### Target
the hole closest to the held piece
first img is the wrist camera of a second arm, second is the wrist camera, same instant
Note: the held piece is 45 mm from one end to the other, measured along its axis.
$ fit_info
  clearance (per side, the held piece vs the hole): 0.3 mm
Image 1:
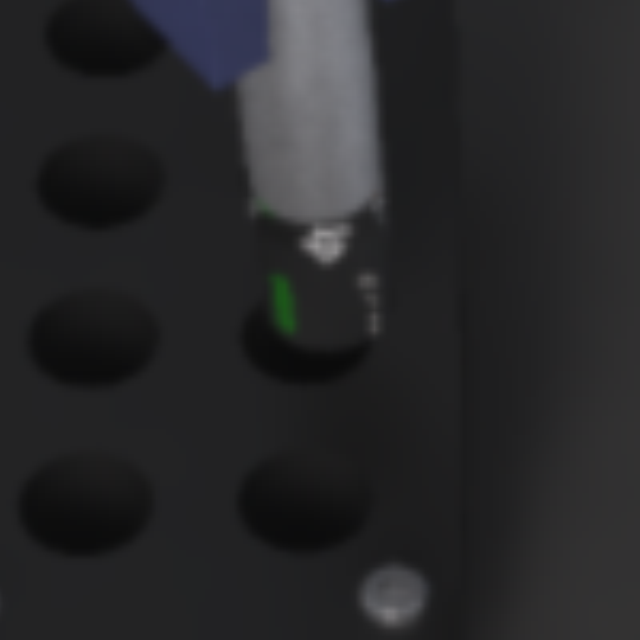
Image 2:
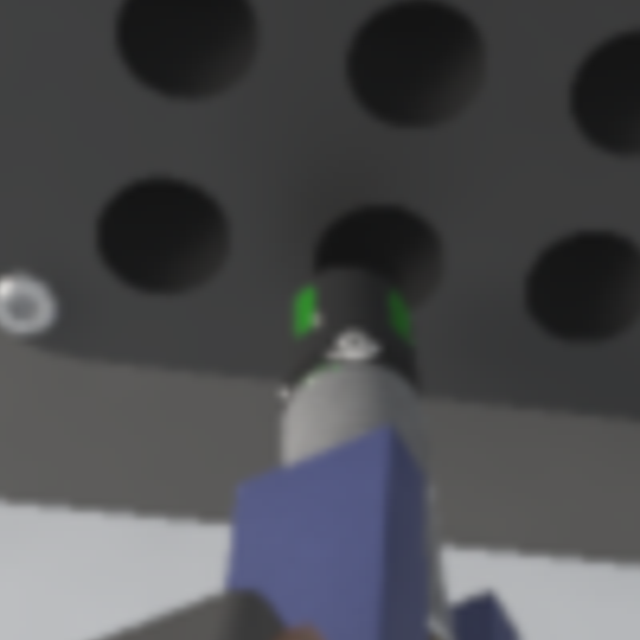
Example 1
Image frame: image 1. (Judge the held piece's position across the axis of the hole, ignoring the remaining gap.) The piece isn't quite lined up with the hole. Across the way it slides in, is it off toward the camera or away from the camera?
toward

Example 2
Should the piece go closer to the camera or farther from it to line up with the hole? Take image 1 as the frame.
Farther

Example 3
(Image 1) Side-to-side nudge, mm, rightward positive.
-2.1 mm
